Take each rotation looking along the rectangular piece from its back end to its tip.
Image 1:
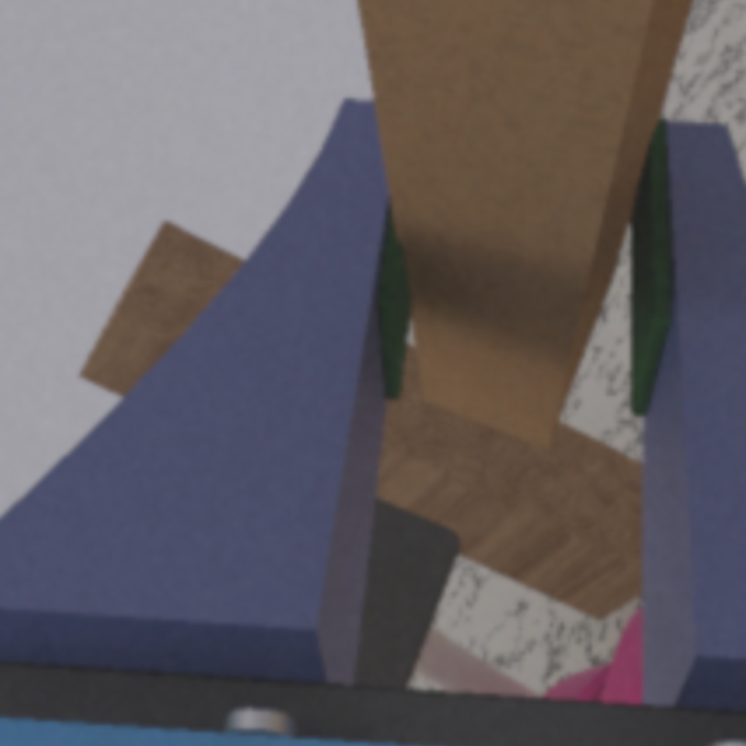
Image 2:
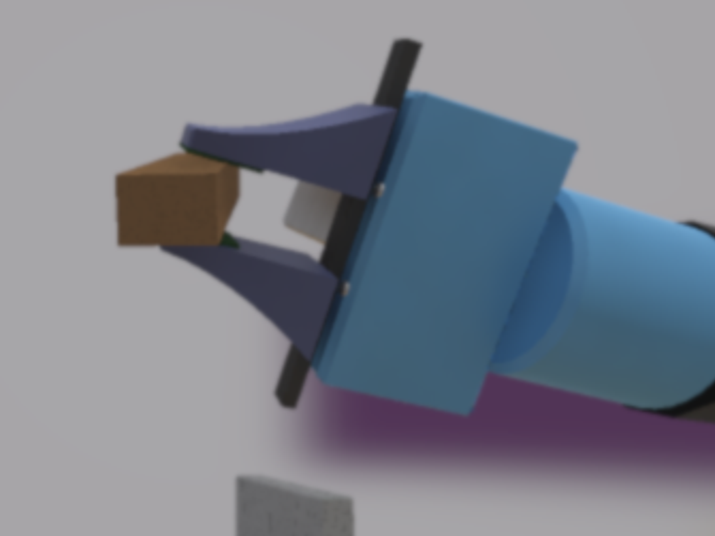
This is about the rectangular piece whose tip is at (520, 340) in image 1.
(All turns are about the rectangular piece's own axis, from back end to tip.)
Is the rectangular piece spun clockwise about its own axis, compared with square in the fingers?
Yes
